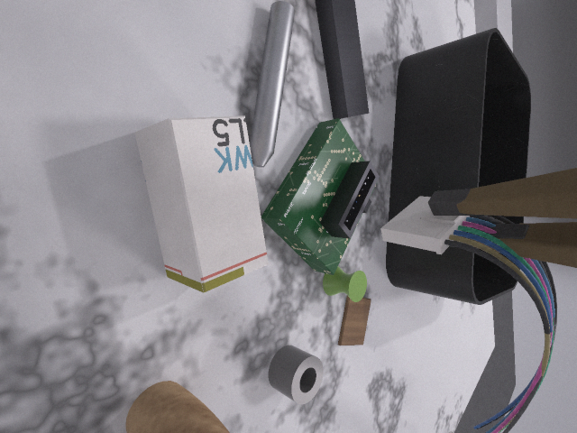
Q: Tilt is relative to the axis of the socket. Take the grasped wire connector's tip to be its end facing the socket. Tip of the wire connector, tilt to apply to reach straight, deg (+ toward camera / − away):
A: 3°
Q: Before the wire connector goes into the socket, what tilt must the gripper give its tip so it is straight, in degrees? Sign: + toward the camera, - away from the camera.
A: +3°
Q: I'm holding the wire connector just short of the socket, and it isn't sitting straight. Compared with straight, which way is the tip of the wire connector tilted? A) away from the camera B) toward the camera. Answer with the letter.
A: A
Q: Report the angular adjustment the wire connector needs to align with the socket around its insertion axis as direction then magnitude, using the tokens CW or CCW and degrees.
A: CCW 26
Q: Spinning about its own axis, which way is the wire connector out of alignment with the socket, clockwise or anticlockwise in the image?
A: It's out clockwise.
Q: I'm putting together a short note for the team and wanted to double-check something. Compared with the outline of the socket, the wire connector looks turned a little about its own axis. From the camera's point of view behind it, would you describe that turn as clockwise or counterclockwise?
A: Clockwise
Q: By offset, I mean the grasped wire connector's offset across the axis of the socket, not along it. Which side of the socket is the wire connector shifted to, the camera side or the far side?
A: The far side, 6.5 mm.
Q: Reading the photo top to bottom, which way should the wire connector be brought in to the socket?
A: Toward the top
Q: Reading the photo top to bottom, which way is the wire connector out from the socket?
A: Toward the bottom
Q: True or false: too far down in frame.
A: True
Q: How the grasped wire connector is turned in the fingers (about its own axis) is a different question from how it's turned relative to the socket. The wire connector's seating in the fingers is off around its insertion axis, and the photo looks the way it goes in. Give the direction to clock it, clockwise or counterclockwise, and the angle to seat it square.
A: counterclockwise, 14°
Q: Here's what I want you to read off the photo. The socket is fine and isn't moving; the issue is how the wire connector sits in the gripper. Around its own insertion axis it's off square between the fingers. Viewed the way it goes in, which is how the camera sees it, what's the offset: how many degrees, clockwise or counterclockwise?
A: 14 degrees clockwise
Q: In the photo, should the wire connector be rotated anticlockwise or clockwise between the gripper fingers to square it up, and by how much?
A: It should be rotated 14° anticlockwise between the fingers.
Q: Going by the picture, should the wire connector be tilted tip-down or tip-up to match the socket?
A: tip-down
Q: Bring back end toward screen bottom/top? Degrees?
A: Toward screen top, 5°
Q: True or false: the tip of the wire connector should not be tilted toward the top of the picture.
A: True
